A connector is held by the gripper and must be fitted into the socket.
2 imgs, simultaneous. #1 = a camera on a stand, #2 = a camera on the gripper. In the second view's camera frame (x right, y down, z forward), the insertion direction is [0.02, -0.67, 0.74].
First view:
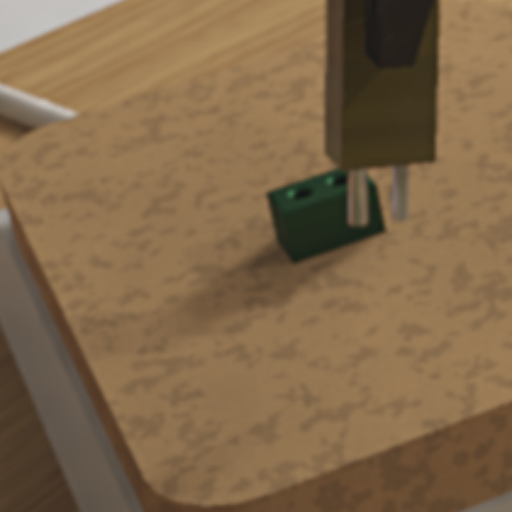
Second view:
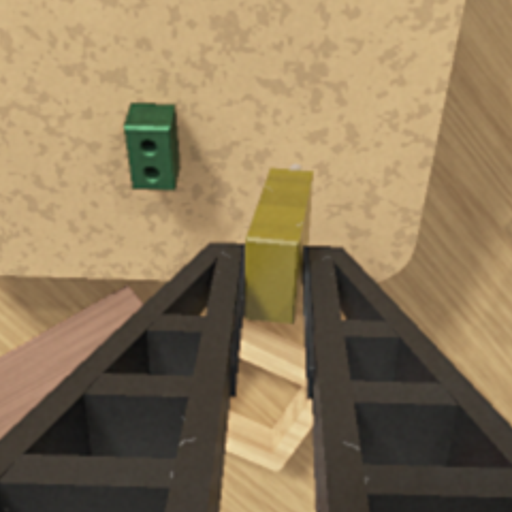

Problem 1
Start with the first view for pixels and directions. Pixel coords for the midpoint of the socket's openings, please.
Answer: (320, 186)
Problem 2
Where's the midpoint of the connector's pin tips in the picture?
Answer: (378, 220)
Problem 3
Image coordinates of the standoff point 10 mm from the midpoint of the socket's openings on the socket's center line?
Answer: (305, 115)
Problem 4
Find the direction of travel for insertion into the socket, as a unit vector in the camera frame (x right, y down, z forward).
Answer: [0.13, 0.89, 0.43]
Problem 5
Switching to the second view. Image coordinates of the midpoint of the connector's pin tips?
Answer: (295, 185)
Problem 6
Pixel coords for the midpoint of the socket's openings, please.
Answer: (149, 161)
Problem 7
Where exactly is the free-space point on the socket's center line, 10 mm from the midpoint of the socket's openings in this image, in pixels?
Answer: (139, 200)
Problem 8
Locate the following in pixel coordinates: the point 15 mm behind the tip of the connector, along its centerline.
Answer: (284, 229)
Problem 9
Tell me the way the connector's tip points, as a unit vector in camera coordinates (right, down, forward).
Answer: [0.12, -0.47, 0.87]
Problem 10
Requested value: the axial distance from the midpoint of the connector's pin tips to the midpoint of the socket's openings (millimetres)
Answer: 5.9
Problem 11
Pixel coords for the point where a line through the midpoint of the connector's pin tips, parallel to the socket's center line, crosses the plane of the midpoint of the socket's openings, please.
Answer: (295, 163)
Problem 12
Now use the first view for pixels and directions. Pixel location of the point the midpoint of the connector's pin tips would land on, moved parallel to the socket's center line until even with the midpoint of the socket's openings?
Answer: (387, 264)
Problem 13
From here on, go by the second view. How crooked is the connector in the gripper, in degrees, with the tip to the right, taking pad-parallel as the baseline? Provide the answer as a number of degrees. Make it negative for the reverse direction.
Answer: 6
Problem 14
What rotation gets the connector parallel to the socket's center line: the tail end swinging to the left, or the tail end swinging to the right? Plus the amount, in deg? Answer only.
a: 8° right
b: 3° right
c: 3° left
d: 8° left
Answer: a
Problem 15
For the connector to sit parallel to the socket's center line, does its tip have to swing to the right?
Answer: No
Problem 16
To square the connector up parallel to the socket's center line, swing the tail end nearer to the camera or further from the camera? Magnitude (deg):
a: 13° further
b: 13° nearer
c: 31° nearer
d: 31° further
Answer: a
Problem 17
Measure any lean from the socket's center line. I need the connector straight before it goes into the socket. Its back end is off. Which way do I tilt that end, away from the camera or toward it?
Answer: Away from the camera.
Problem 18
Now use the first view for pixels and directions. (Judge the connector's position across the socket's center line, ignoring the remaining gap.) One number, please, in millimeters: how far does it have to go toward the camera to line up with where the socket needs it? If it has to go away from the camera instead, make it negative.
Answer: -22.1 mm
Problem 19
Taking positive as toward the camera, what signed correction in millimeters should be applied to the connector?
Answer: -22.1 mm
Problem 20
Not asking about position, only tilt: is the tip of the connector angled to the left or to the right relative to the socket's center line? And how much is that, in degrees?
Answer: 12° left
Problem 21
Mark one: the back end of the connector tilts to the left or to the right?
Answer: right
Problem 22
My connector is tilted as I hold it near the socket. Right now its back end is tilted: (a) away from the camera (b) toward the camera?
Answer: a
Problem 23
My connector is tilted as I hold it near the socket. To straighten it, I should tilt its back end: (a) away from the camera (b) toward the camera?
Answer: b
